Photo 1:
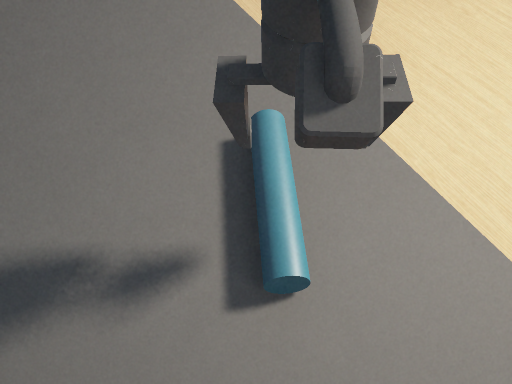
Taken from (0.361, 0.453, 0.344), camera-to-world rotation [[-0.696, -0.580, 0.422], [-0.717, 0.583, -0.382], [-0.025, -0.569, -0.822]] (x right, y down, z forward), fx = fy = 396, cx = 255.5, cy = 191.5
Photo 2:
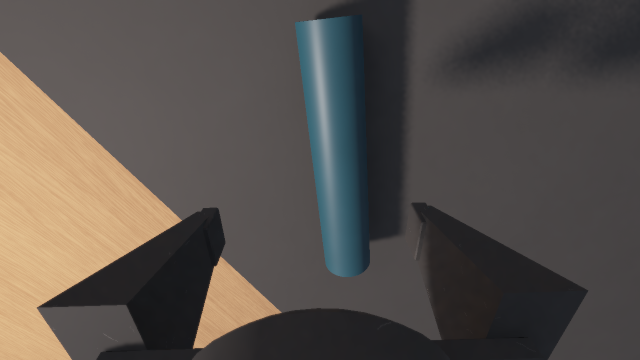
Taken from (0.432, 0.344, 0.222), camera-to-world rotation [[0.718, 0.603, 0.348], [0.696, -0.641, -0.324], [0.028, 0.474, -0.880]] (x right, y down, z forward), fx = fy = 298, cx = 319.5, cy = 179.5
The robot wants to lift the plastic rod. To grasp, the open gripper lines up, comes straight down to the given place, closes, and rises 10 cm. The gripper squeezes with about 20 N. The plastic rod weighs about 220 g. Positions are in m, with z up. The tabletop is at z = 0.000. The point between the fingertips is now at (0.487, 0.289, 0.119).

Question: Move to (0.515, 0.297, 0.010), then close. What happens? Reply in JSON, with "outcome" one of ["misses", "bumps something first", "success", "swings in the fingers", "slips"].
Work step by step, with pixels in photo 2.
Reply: Open fingertips: (295, 153) and (397, 151)
Their height above the table: 0.010 m
Way in: clear.
The fingers overlap it by 0.031 m from their tips.
Width at the pads: 0.041 m
Once gripped, the pads press on it head-on.
Weight: about 220 g
Center of mass: (339, 163), 0.005 m horizontally from the middle of where it's gripped
The pads can hold that.
Answer: {"outcome": "success"}
